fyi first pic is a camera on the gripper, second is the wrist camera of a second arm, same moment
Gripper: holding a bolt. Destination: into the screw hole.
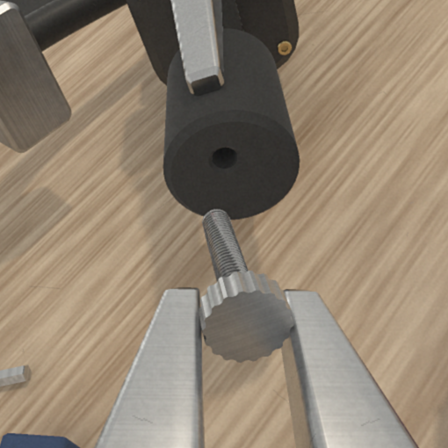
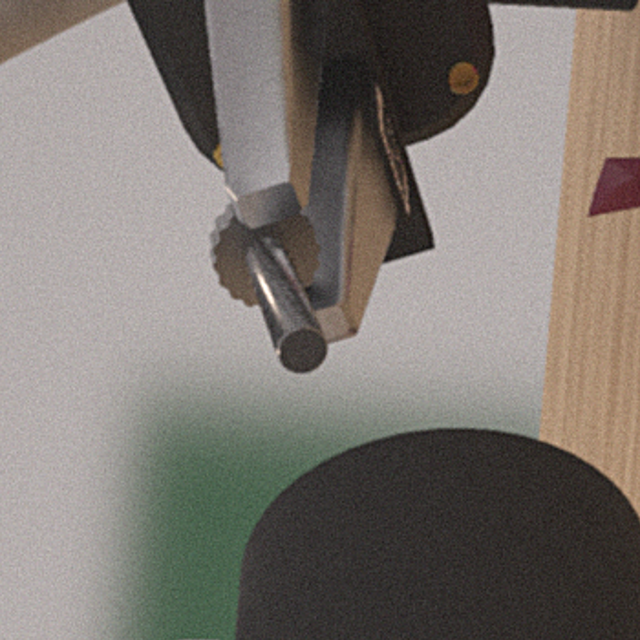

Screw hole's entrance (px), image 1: (224, 160)
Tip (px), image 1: (215, 221)
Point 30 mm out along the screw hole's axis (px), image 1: (234, 259)
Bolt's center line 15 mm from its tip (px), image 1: (230, 269)
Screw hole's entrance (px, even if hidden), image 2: (387, 567)
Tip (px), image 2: (302, 351)
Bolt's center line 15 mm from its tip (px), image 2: (279, 289)
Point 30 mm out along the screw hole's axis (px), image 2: (377, 343)
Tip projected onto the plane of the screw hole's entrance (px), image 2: (295, 554)
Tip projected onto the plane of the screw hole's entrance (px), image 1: (210, 135)
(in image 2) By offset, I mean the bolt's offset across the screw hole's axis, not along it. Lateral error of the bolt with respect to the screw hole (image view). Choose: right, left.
Left
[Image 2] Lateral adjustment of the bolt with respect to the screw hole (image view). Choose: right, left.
Right
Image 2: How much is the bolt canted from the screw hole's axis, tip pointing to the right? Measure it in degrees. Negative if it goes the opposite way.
11
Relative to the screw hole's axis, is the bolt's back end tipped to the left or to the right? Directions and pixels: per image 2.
Left
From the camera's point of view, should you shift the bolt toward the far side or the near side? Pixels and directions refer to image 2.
The far side
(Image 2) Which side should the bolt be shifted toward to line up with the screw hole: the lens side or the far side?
the far side
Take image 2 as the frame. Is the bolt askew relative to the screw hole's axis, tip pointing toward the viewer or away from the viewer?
Toward
